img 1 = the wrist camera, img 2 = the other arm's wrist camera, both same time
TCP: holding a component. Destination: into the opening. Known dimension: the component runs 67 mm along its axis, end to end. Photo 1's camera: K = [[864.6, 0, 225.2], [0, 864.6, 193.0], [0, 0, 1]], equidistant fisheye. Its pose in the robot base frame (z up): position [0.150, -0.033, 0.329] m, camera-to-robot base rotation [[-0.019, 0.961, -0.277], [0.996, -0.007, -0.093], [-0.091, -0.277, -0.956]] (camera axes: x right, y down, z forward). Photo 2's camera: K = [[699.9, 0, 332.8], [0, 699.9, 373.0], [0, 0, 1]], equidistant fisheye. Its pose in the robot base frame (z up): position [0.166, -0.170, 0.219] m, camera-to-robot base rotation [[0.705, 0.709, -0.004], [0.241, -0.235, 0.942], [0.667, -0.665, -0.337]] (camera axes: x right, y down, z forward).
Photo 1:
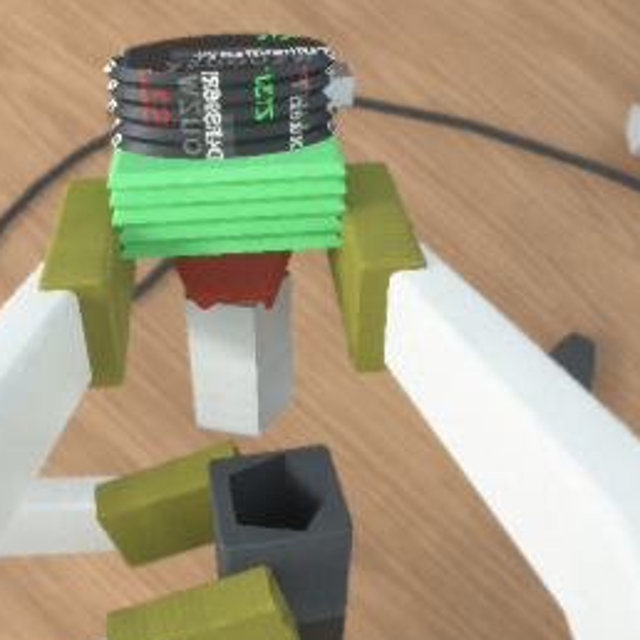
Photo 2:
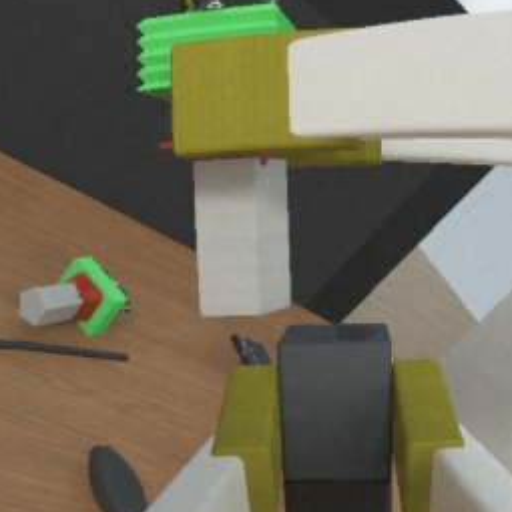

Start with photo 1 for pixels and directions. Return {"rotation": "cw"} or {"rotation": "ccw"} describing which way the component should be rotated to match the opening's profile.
{"rotation": "ccw"}

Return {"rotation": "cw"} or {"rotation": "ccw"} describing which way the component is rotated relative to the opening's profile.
{"rotation": "cw"}

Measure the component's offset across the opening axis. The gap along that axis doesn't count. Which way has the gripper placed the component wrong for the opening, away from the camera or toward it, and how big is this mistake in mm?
Away from the camera, 17.2 mm.

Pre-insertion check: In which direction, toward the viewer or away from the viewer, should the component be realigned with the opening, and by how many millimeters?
Toward the viewer, 17.2 mm
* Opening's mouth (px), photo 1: (277, 493)
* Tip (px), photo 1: (239, 404)
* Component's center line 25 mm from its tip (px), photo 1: (233, 293)
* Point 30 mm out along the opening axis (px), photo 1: (274, 361)
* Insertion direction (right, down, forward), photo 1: [0.05, 0.87, 0.48]
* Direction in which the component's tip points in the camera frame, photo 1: [0.05, 0.87, 0.48]
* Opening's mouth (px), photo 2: (335, 332)
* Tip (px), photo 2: (241, 309)
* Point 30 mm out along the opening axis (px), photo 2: (331, 179)
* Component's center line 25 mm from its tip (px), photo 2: (236, 179)
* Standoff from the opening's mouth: 5.6 mm
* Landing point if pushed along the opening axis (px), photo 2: (242, 338)
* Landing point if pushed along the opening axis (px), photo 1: (241, 426)

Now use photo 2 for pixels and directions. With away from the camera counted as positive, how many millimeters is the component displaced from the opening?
-1.9 mm
